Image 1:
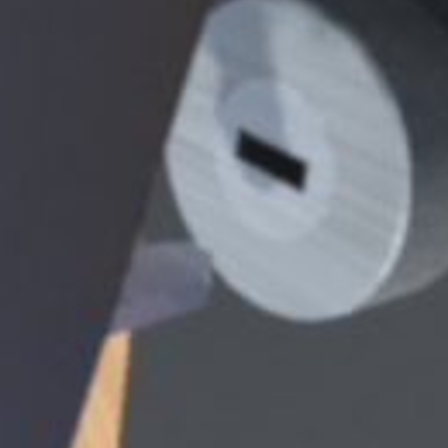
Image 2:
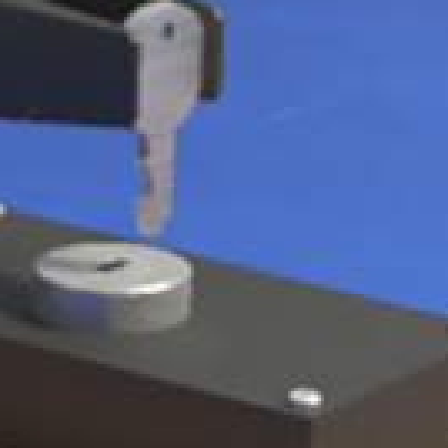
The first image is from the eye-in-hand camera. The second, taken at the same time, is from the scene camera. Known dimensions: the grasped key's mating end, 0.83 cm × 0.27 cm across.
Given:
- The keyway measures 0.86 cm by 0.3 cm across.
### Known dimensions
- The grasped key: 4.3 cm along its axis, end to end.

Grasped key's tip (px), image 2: (149, 233)
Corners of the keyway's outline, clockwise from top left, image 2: (91, 269), (119, 259), (132, 262), (104, 273)
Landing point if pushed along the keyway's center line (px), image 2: (148, 272)
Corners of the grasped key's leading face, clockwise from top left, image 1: (194, 241), (213, 253), (210, 280), (191, 268)
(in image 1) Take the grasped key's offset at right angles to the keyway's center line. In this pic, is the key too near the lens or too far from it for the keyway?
Too far
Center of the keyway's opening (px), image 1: (271, 159)
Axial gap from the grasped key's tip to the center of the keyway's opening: 7.5 mm
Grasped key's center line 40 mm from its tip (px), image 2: (159, 22)
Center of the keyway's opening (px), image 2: (112, 266)
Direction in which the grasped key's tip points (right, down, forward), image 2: [-0.08, 0.95, 0.31]
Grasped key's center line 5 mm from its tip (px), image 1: (155, 276)
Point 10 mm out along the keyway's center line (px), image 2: (113, 214)
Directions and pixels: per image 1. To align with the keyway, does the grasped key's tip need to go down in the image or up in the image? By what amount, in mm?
Up, 6.8 mm
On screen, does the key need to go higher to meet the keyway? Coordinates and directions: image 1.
Yes
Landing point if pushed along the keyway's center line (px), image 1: (271, 240)
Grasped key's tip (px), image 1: (202, 261)
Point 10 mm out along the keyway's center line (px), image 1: (176, 186)
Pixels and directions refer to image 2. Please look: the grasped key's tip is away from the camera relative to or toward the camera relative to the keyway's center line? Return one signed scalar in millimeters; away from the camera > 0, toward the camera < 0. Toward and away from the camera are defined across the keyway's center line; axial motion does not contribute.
-3.0
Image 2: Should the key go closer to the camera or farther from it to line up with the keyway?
Farther
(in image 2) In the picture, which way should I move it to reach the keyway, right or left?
left
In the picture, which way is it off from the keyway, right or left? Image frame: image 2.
right
